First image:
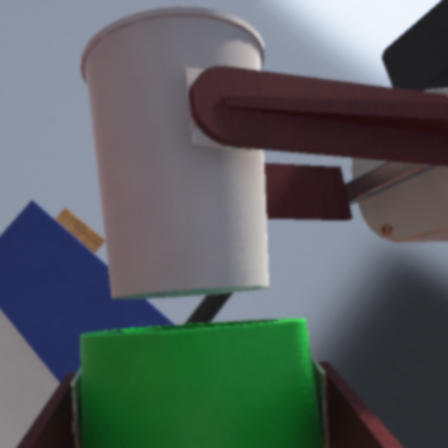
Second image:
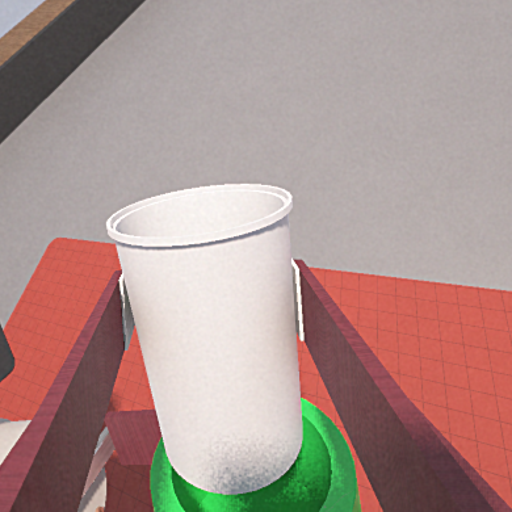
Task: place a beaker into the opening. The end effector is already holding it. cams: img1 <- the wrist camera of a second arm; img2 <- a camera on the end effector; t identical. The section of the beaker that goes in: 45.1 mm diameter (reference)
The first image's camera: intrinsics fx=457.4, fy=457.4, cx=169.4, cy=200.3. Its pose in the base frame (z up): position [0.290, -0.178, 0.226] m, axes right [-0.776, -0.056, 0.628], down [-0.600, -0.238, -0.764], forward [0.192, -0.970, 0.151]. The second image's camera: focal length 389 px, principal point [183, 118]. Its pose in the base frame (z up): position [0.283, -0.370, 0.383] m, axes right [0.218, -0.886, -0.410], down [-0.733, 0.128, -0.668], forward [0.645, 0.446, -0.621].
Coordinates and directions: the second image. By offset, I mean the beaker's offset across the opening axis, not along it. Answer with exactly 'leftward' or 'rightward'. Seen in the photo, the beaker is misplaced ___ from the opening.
leftward

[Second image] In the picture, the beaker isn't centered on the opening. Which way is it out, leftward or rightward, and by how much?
Leftward, 3.9 mm

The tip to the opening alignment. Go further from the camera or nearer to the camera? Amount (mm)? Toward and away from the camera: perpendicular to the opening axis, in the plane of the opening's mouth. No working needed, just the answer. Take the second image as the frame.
nearer, 1.7 mm
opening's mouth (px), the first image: [192, 325]
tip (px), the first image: [190, 293]
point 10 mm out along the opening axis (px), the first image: [189, 291]
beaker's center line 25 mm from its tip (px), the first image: [183, 209]
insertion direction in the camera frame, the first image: [0.07, 0.97, -0.24]
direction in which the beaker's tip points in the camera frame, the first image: [0.07, 0.97, -0.24]
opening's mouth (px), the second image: [248, 456]
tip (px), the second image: [232, 426]
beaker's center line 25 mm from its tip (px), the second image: [220, 351]
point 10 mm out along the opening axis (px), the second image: [244, 426]
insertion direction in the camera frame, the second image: [0.15, 0.99, 0.02]
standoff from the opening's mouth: 9.3 mm
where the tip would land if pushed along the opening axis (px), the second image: [236, 453]
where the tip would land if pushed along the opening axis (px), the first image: [192, 326]

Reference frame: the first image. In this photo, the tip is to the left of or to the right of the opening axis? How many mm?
right, 0.1 mm
